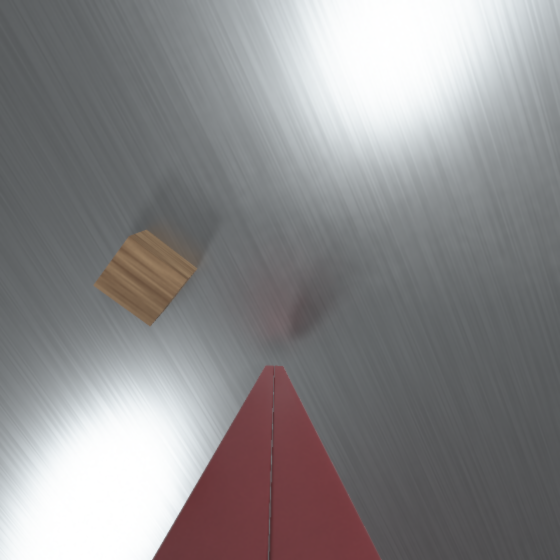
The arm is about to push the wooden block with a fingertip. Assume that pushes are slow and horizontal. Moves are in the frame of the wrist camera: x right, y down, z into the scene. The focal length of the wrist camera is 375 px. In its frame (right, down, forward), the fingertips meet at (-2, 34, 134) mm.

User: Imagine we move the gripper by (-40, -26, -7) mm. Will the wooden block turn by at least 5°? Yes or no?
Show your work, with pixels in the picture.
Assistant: The push goes from (274, 375) to (156, 304).
In the picture, it goes mostly left.
The center of mass is at (148, 276). Projected to the push's height, it's at (144, 279).
The push's line passes below the center of mass.
Pushing left, below the center of mass, turns it clockwise.
Answer: Yes
